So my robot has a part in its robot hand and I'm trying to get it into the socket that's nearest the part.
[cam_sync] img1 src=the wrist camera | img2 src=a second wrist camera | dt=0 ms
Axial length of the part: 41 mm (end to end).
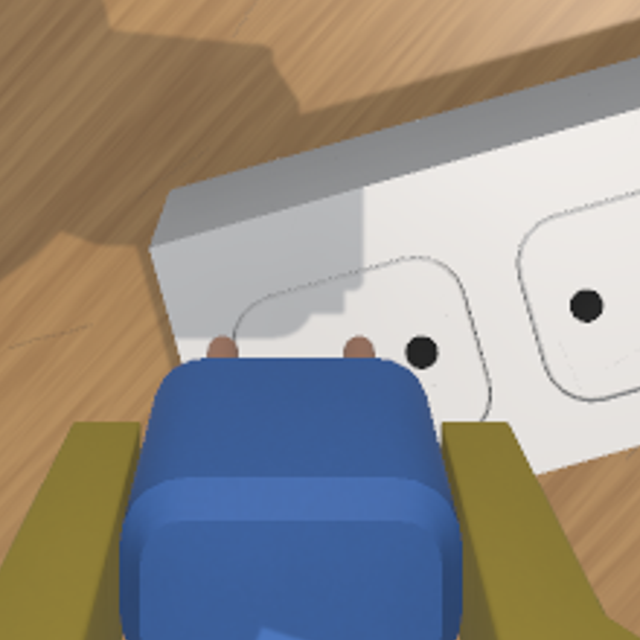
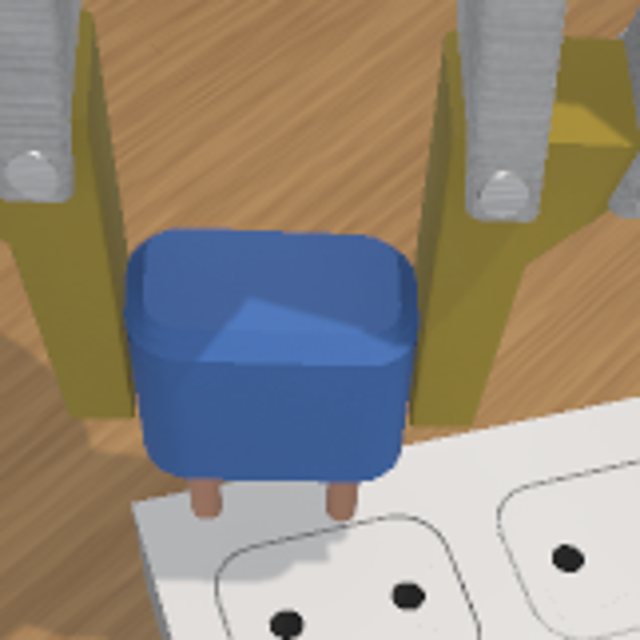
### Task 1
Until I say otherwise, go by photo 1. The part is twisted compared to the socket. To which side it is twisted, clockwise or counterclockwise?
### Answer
Clockwise
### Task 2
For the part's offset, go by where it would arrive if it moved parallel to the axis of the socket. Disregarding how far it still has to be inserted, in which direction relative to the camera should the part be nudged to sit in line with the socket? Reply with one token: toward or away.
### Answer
away
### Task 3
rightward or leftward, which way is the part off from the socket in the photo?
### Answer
leftward
